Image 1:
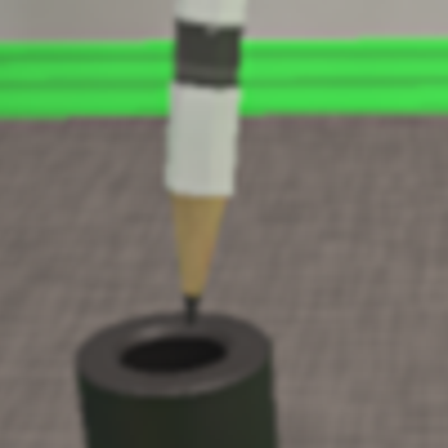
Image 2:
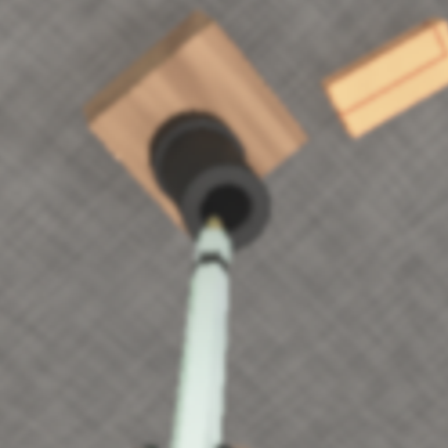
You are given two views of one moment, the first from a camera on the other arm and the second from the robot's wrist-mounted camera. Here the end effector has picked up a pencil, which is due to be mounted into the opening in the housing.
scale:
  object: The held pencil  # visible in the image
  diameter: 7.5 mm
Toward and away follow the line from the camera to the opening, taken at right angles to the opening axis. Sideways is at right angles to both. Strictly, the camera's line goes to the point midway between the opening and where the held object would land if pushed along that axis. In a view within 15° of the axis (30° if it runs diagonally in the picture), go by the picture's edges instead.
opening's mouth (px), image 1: x=172, y=348
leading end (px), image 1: x=190, y=325
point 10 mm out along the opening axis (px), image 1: x=164, y=264
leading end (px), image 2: x=214, y=216
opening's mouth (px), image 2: x=227, y=210
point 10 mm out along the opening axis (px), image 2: x=235, y=224
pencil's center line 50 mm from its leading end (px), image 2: x=207, y=317
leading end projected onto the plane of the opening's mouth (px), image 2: x=213, y=214
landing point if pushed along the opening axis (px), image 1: x=191, y=337
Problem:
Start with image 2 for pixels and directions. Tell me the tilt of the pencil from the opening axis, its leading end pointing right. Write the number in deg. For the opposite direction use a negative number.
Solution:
12
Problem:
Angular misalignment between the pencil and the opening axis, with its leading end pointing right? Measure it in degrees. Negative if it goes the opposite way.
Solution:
12
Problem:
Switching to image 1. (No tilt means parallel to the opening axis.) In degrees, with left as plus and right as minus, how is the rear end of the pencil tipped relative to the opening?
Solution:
-9°
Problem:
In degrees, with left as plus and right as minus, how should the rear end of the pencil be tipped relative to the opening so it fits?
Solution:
+9°
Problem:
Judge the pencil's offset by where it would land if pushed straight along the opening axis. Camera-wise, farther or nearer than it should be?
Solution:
Farther
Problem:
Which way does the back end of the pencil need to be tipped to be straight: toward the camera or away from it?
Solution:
The back end needs to be tipped toward the camera.
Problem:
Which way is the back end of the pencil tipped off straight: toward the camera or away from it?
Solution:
The back end is tipped away from the camera.
